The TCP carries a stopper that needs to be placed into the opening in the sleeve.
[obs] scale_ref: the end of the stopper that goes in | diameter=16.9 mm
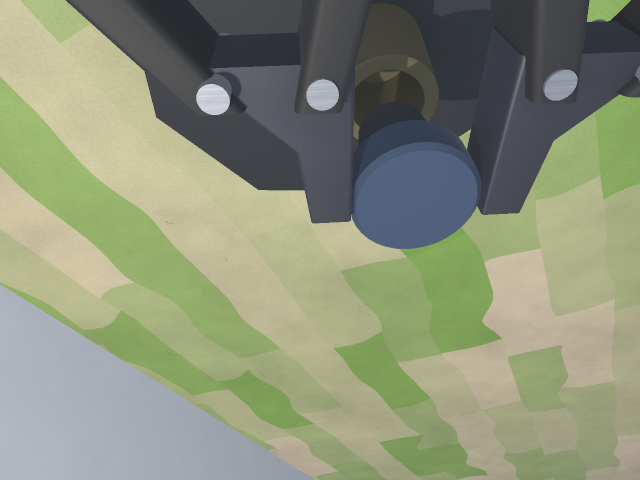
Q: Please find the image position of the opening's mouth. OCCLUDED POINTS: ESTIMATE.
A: (387, 104)
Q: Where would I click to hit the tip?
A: (391, 133)
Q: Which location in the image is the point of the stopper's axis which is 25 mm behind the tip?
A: (415, 201)
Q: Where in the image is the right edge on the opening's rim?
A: (424, 95)
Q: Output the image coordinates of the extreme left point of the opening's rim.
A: (350, 112)
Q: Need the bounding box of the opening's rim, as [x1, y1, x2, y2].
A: [349, 69, 424, 135]
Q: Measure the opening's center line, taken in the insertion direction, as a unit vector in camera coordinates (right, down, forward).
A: [-0.01, -0.74, 0.67]
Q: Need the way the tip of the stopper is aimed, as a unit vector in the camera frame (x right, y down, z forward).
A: [-0.06, -0.65, 0.75]
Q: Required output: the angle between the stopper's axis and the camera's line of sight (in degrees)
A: 31 degrees
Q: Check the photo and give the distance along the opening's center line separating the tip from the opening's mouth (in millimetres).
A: 11.3 mm
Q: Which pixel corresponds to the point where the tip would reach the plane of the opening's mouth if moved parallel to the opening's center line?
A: (386, 104)
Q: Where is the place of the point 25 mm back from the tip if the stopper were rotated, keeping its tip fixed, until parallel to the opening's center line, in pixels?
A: (406, 214)
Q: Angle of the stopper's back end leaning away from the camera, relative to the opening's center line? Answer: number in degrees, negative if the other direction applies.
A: -6
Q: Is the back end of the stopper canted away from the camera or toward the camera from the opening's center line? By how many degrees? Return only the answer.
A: toward, 6 degrees
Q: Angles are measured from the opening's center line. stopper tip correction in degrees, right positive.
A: 4
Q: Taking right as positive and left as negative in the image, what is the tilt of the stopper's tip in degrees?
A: -4°
